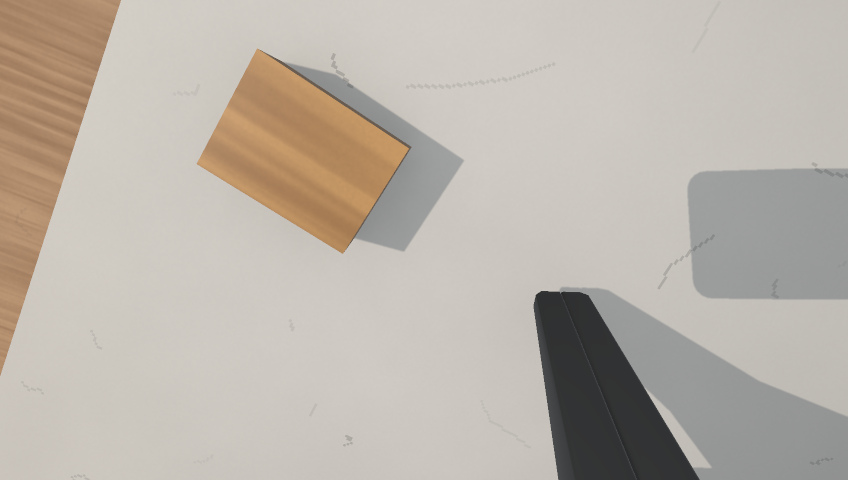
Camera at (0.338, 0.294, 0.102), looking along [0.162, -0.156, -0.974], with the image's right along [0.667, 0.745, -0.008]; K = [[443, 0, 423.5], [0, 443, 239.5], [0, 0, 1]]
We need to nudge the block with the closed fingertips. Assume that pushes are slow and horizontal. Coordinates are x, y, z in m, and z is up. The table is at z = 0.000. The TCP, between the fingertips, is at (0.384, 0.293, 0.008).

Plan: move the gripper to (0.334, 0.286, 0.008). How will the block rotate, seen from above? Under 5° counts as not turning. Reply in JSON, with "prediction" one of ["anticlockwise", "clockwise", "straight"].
{"prediction": "anticlockwise"}
